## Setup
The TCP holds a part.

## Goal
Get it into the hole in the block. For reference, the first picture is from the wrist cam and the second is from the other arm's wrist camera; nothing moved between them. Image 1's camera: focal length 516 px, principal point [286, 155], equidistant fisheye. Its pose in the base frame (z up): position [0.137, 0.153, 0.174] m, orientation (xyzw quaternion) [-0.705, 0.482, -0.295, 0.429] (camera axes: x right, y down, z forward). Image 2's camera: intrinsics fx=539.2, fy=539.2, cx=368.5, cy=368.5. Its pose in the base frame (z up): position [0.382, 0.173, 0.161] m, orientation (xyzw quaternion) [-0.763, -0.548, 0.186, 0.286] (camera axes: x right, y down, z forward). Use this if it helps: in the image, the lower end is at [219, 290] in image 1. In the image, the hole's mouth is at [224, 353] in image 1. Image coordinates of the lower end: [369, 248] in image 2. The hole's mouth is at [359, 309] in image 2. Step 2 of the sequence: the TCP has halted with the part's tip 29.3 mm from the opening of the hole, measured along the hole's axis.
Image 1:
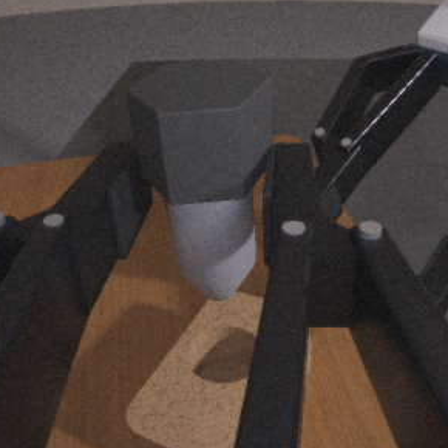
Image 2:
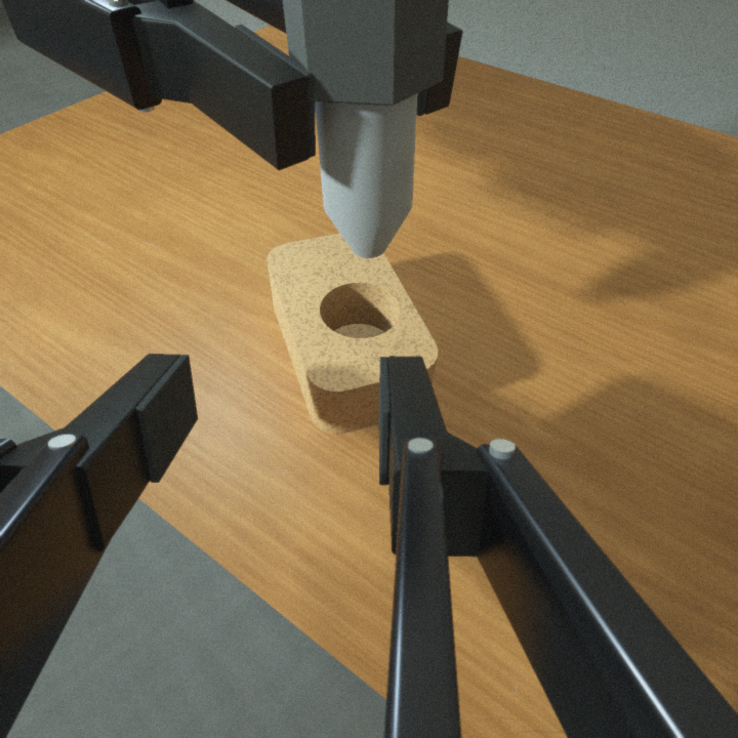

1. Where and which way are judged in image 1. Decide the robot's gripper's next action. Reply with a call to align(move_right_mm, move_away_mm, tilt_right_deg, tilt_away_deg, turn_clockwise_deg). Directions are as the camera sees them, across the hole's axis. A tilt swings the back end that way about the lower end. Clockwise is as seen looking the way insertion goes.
align(-0.7, -3.7, 1, 4, 0)
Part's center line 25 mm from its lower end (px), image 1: [213, 235]
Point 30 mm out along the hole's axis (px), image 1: [218, 296]
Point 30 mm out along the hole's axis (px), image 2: [361, 241]
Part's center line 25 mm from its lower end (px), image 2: [367, 173]
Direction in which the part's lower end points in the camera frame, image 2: [0.02, 0.69, 0.73]
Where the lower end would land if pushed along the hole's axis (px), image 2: [366, 314]
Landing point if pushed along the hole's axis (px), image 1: [225, 346]

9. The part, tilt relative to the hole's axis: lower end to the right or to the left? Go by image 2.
Right

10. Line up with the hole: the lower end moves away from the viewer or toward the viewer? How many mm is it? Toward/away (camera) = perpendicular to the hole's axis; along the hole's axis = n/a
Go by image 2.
Away, 2.9 mm

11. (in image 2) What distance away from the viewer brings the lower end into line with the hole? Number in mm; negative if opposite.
2.9
